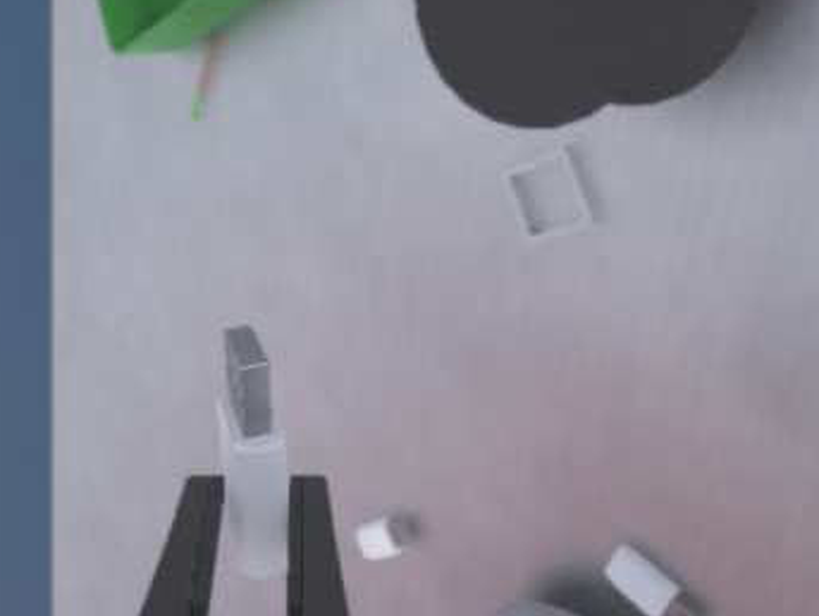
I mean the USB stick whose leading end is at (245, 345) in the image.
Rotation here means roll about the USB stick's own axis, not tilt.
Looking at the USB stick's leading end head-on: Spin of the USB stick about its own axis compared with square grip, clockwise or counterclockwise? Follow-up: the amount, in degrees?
Counterclockwise, 16 degrees
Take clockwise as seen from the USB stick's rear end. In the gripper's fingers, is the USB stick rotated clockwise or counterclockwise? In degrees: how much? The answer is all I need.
Clockwise, 16 degrees
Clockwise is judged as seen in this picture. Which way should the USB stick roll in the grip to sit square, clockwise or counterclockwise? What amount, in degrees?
Clockwise, 16 degrees
